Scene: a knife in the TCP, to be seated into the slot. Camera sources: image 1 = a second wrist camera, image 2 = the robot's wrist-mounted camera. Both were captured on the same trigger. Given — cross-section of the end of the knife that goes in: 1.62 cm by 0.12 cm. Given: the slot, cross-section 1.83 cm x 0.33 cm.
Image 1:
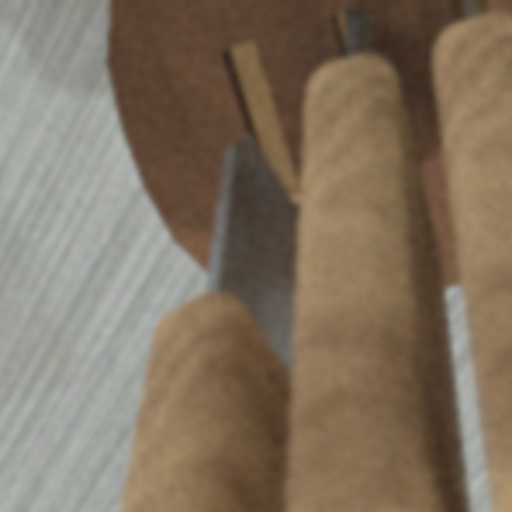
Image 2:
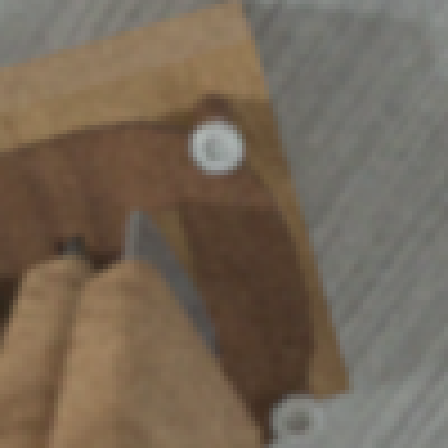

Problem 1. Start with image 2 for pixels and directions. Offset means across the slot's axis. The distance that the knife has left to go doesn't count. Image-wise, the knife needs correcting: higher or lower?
Lower
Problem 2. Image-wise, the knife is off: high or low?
High
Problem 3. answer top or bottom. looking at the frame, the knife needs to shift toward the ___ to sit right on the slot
bottom
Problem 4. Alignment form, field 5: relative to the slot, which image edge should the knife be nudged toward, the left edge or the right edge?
Right edge
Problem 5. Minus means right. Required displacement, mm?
-1.3 mm
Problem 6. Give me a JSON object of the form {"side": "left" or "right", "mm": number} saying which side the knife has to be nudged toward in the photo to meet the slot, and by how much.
{"side": "right", "mm": 1.3}
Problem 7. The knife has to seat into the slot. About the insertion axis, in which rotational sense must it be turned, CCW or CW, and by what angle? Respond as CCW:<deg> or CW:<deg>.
CW:15
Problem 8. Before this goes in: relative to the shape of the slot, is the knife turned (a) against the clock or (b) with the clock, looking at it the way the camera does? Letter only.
a
